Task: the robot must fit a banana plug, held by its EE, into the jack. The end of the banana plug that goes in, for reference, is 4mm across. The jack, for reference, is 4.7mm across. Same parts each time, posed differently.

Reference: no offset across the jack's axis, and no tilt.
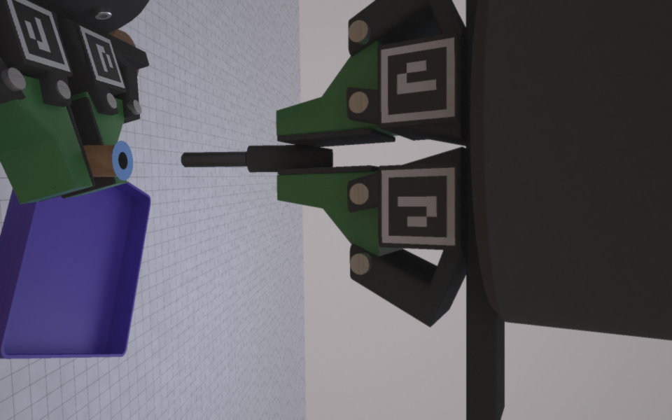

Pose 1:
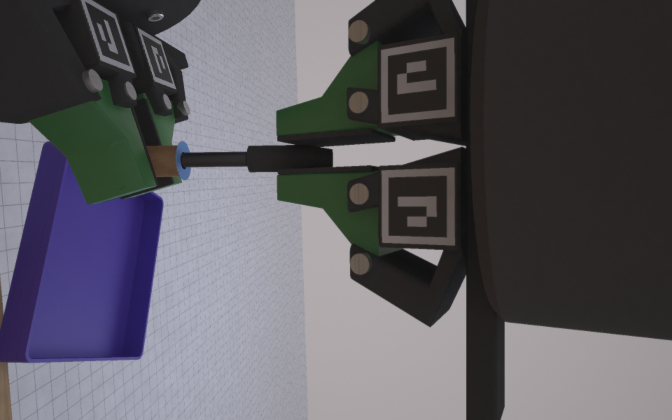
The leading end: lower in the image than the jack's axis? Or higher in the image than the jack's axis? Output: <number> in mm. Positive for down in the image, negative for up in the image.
0
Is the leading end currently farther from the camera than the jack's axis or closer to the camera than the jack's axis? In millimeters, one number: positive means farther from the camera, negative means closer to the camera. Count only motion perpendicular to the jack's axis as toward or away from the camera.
-2
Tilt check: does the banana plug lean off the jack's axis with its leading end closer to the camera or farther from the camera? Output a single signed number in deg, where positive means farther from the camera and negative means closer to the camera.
0
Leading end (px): (182, 159)
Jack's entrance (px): (183, 160)
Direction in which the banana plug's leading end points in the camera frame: [-1.00, 0.01, 0.06]
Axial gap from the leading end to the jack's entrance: 1 mm

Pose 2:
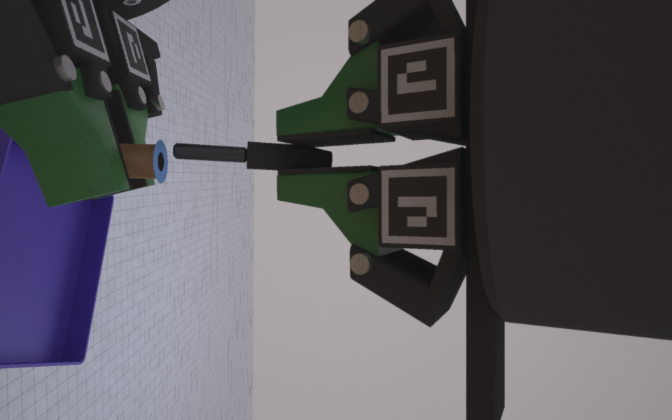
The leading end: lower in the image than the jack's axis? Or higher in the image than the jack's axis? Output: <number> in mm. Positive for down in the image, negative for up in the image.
-3
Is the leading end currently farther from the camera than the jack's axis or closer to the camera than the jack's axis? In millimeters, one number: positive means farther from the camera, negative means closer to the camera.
2
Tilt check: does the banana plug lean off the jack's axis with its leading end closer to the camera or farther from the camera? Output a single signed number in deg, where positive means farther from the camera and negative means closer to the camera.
-7
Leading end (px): (173, 150)
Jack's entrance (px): (160, 161)
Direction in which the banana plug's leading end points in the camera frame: [-0.98, -0.04, -0.18]
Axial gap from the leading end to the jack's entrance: 2 mm

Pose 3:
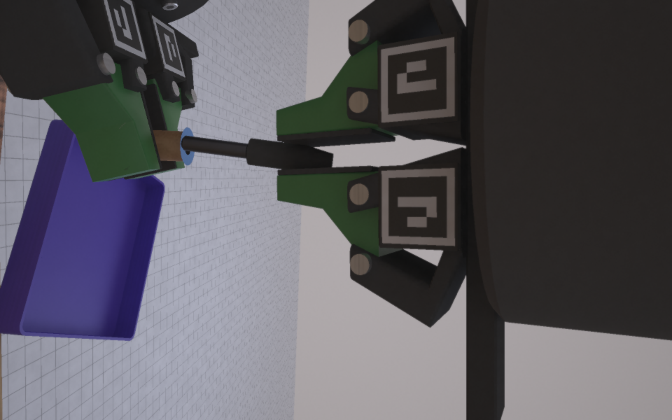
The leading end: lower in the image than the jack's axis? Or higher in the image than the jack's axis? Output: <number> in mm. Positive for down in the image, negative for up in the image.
-1
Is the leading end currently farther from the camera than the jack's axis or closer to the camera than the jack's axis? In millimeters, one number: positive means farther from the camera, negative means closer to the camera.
-7
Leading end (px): (183, 142)
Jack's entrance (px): (187, 146)
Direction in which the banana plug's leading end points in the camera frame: [-0.99, -0.13, 0.04]
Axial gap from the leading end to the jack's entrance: 2 mm

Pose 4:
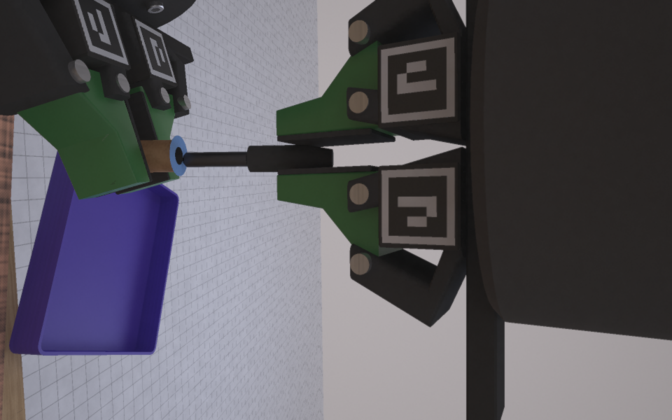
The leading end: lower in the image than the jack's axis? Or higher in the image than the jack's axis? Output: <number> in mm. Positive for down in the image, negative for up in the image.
1
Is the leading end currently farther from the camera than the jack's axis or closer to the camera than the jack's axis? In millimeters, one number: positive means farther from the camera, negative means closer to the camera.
3
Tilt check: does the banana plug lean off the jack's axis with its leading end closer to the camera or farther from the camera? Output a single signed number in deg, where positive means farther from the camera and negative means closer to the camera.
0
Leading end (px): (185, 159)
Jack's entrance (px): (178, 155)
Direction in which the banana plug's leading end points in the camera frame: [-1.00, 0.00, 0.10]
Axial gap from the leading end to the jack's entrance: 0 mm

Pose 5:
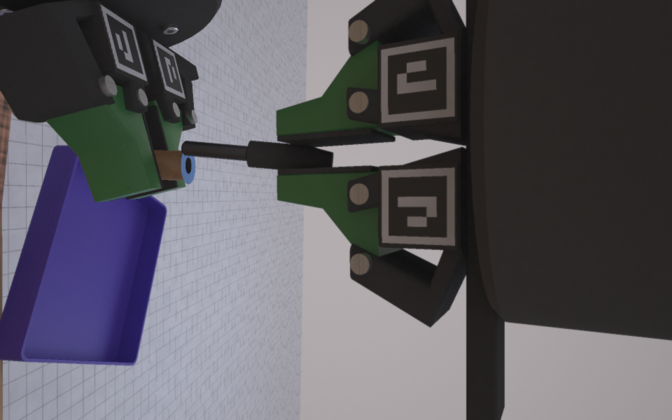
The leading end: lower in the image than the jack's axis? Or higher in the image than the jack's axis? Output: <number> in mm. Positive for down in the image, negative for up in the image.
-5
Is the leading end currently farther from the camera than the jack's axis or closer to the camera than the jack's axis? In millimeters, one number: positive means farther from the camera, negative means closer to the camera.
-8
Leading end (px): (183, 147)
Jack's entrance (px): (188, 165)
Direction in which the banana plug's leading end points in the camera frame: [-0.99, -0.09, 0.06]
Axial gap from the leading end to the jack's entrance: 2 mm

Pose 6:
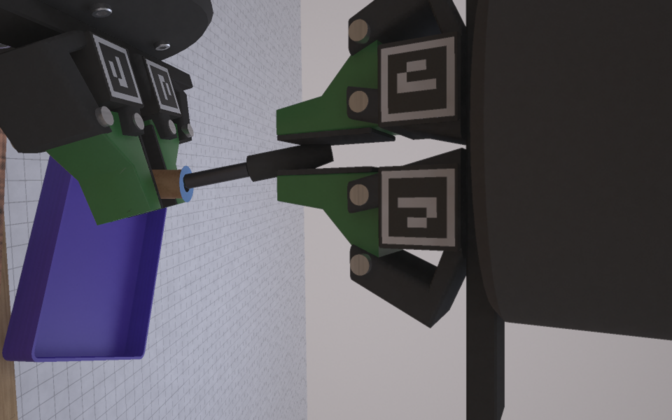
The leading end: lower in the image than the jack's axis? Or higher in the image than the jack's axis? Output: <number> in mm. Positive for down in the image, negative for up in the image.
-1
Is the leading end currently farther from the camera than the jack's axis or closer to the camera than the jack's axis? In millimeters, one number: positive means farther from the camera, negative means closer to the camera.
-11
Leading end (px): (185, 181)
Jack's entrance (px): (186, 184)
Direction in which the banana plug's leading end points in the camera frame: [-0.98, 0.19, 0.06]
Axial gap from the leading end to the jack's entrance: 4 mm

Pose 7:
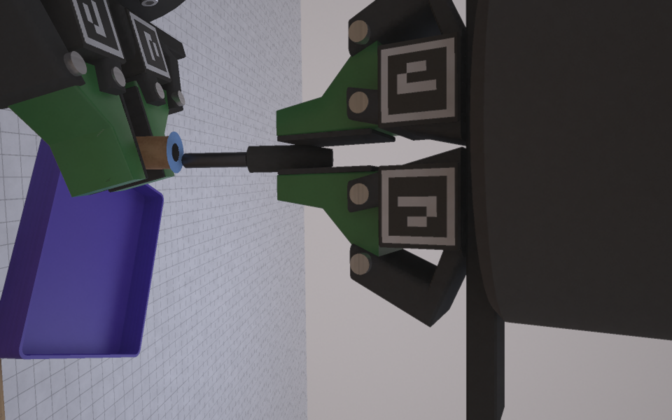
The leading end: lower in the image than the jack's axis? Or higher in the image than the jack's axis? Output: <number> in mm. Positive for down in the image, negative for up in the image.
2
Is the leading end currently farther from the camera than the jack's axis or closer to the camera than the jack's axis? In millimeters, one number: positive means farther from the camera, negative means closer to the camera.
5
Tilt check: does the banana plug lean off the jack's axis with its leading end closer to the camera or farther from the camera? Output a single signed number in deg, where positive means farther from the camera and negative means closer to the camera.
1
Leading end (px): (183, 160)
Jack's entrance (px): (175, 152)
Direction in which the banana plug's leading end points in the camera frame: [-1.00, 0.01, 0.07]
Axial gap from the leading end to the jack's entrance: 0 mm
